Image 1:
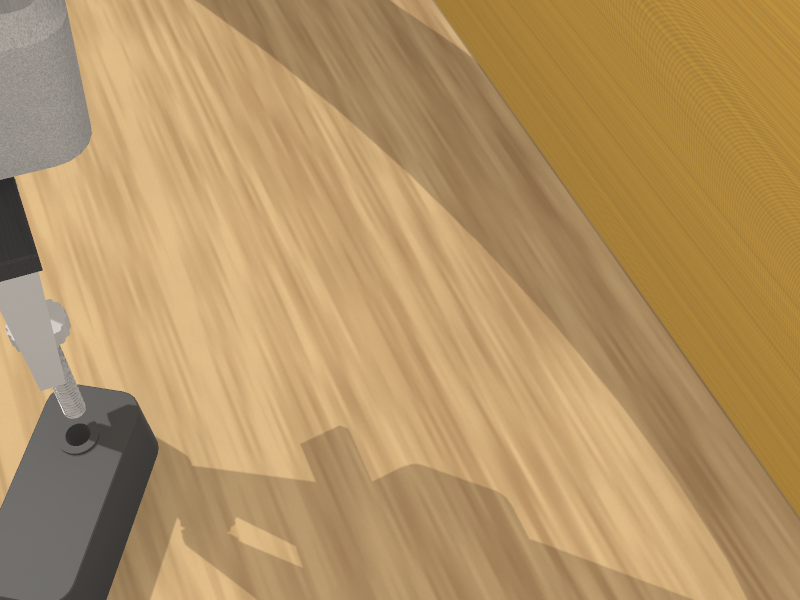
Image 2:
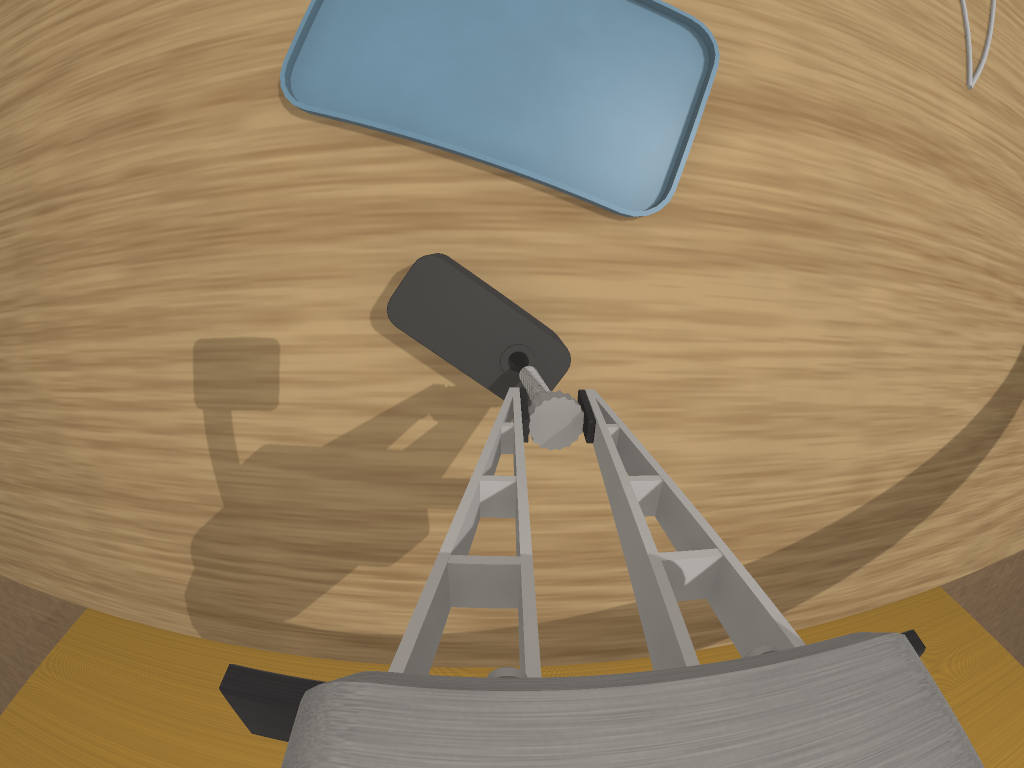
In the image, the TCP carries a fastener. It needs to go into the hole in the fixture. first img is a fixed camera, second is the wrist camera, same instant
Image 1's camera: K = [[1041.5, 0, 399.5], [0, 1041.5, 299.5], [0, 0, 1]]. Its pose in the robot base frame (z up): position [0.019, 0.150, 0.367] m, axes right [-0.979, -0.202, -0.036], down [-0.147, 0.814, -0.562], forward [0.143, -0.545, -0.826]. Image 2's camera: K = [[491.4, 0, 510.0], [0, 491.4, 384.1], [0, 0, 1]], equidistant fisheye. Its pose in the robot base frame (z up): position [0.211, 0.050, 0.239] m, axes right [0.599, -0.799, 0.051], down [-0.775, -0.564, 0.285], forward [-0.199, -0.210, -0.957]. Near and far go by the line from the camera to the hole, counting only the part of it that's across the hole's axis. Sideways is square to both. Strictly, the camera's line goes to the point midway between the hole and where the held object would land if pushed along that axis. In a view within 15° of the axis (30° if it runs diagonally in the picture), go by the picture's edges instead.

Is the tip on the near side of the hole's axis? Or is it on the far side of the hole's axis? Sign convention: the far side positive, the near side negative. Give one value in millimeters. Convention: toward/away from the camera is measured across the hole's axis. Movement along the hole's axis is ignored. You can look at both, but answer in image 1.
2.8
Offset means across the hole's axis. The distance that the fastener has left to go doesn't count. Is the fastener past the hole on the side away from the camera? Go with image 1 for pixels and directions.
Yes
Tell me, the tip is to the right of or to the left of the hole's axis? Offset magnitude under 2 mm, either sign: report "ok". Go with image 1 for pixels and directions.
right
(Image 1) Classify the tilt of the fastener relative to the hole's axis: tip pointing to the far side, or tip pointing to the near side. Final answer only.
near side
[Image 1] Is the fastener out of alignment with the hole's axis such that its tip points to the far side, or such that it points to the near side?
near side
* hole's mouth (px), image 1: (78, 434)
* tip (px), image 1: (75, 410)
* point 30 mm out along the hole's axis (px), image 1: (52, 394)
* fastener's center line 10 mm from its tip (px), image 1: (67, 393)
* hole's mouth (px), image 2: (518, 361)
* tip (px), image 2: (528, 374)
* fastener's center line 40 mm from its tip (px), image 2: (550, 413)
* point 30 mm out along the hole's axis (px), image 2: (523, 381)
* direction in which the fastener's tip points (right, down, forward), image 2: [-0.16, -0.35, 0.93]
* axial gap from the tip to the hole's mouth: 10.3 mm
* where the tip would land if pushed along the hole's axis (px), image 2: (526, 368)
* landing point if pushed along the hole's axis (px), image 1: (83, 423)
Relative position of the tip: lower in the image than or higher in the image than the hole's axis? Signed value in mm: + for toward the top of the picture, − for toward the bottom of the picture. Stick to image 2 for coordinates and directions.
-3.0
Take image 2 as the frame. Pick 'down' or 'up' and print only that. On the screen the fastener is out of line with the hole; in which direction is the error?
down
